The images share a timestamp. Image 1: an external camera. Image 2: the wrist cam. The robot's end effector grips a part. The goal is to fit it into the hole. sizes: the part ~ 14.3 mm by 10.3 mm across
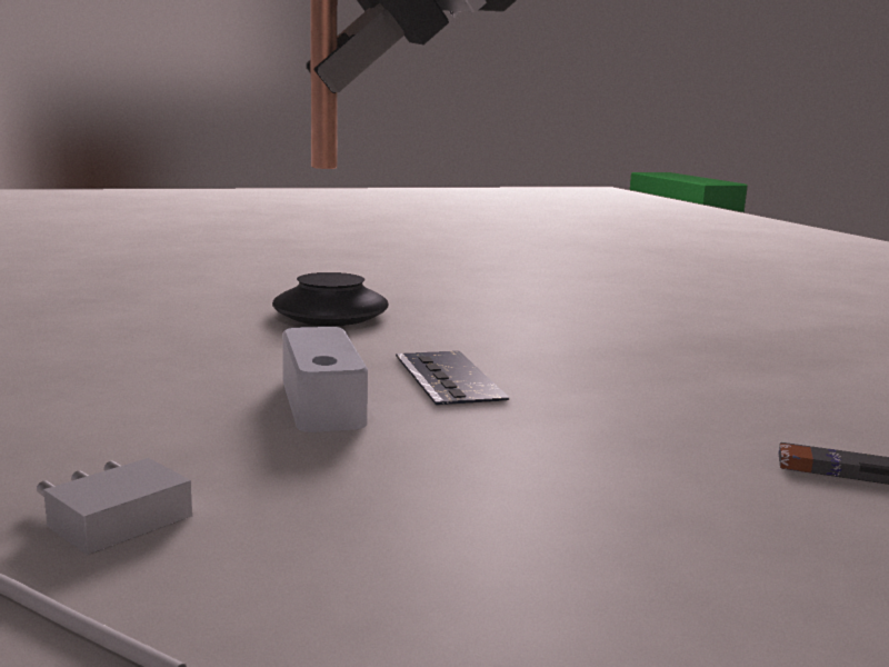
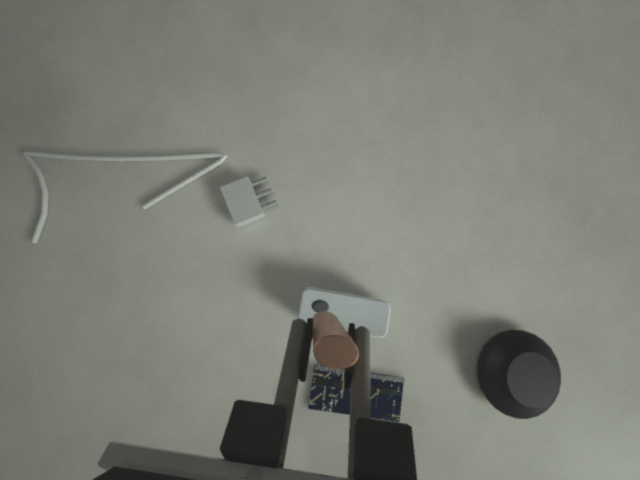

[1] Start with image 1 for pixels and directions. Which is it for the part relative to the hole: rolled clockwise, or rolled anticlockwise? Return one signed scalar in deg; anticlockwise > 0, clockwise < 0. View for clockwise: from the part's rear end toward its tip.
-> +3
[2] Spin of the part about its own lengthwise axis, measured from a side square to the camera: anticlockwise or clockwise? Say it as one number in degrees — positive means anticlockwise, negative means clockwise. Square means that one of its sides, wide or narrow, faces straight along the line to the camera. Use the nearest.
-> +10
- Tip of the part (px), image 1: (324, 167)
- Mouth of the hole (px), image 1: (324, 360)
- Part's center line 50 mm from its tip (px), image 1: (324, 38)
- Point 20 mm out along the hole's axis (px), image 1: (324, 315)
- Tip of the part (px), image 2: (325, 320)
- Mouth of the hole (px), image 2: (319, 306)
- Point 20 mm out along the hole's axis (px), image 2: (320, 308)
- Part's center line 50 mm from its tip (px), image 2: (332, 340)
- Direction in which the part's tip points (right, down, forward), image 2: [-0.04, 0.13, 0.99]
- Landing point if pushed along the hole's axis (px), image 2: (320, 306)
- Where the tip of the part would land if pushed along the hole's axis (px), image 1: (324, 360)
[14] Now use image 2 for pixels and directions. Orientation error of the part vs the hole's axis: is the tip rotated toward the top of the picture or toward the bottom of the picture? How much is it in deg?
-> 0 degrees
